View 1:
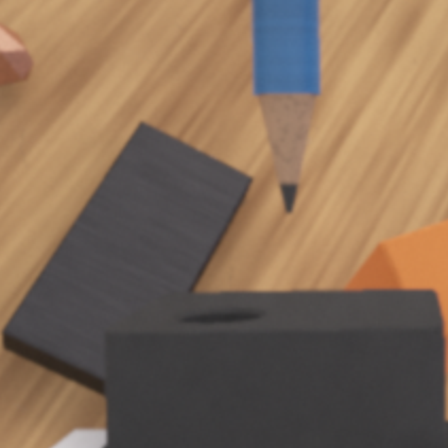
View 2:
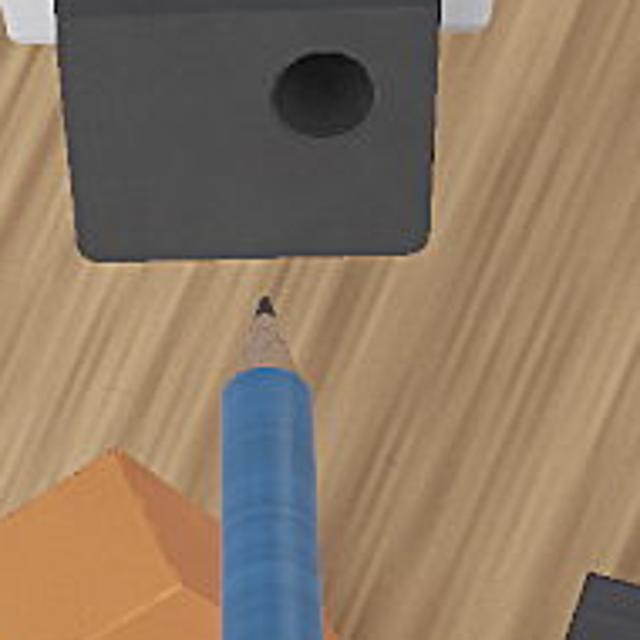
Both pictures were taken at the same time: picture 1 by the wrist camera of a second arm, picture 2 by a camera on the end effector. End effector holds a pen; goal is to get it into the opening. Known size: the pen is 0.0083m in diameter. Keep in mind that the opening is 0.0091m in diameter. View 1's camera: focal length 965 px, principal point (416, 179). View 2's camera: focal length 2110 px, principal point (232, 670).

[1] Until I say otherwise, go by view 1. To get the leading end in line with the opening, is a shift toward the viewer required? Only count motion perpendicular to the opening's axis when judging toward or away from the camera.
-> Yes
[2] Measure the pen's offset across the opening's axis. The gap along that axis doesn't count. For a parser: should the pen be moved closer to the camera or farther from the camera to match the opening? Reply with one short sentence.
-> It should be moved closer to the camera.
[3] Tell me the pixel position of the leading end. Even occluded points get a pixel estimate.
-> (289, 212)
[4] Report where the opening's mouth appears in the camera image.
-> (220, 314)
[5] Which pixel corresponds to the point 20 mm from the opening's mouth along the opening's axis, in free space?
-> (216, 130)
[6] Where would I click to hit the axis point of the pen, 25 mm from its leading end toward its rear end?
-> (285, 10)
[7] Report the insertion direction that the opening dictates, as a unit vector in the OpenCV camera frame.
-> [0.01, 1.00, 0.03]
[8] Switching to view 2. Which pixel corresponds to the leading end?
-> (264, 299)
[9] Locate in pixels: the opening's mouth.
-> (324, 98)
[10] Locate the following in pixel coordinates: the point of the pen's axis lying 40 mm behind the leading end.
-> (271, 609)
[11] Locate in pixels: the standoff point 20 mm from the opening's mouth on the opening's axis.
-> (331, 231)
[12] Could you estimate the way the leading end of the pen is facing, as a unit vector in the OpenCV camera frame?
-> [0.00, -0.75, 0.66]
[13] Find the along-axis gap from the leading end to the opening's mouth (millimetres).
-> 10.1 mm
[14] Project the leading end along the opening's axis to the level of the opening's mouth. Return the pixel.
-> (263, 234)
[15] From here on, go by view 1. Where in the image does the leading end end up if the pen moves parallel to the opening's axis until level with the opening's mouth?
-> (290, 293)
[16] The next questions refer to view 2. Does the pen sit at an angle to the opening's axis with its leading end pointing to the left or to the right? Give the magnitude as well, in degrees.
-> 0°
